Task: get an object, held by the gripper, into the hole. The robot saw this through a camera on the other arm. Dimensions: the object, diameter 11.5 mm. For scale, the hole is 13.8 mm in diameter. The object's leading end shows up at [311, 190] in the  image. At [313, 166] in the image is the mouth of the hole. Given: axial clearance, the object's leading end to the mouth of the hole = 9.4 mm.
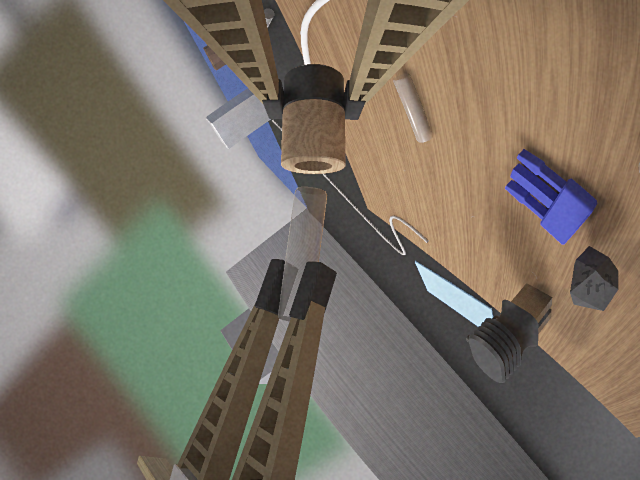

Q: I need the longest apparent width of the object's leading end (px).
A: 29
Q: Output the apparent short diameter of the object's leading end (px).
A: 7
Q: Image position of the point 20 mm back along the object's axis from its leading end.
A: [303, 247]
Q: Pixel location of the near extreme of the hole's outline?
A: [313, 161]
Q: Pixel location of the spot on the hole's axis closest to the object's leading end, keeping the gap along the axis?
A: [313, 191]
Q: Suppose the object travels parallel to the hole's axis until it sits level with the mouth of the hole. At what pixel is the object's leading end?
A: [311, 165]
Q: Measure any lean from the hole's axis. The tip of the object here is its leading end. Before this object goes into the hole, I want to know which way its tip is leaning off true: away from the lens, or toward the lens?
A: Away from the lens
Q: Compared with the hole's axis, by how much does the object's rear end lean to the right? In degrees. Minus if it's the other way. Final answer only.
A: -6.8
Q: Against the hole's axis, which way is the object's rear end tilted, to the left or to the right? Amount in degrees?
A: 6.8° left
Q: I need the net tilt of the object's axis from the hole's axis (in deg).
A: 7.5
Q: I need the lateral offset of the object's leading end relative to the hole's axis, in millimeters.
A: 1.8
